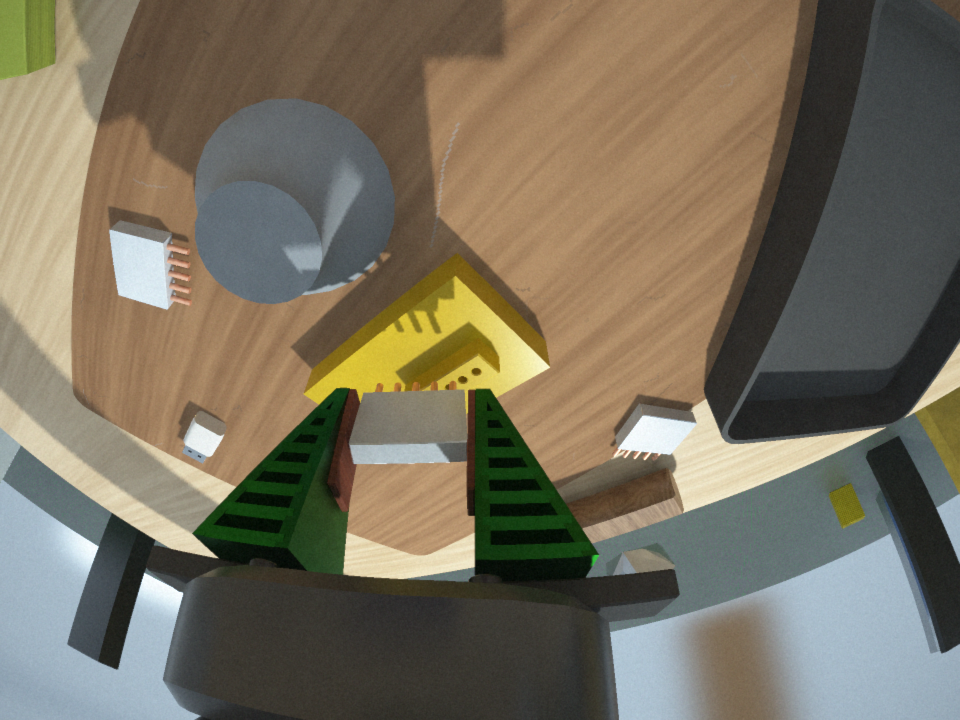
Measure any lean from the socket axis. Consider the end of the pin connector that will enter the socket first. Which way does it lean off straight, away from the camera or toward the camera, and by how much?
Away from the camera, 15.8°
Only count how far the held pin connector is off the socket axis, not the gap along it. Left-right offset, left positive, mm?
9.5 mm
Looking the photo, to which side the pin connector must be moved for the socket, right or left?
Right
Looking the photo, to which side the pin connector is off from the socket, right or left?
Left
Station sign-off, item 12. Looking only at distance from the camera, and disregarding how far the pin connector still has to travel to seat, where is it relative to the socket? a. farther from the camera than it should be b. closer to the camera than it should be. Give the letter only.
b
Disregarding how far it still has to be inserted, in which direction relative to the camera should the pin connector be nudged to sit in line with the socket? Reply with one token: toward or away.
away
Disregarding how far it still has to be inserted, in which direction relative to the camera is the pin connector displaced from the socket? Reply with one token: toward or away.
toward
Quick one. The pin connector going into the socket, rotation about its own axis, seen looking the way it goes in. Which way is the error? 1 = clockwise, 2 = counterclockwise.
1
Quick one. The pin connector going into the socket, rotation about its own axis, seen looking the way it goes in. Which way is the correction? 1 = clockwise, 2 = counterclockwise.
2
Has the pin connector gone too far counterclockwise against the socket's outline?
No
